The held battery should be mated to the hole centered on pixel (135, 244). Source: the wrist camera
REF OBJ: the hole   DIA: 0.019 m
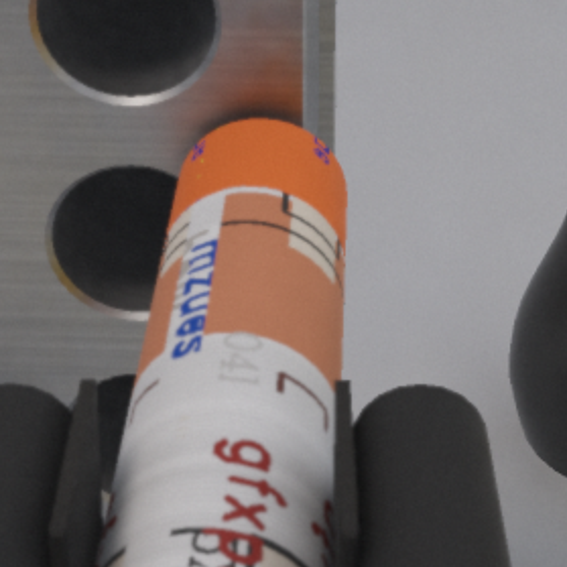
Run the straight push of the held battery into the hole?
No. Move the held battery 13 mm left and 11 mm farther from the camera. Then guide it straight in.
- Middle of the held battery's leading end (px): (262, 191)
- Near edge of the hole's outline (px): (147, 172)
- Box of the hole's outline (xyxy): [51, 170, 219, 315]
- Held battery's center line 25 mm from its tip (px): (245, 331)
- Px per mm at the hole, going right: 9.0
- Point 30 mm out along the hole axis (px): (92, 421)
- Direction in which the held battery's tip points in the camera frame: [0.05, -0.39, 0.92]
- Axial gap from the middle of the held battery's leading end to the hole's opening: 1 mm
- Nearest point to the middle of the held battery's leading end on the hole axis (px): (133, 251)
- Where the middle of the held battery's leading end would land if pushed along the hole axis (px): (263, 184)
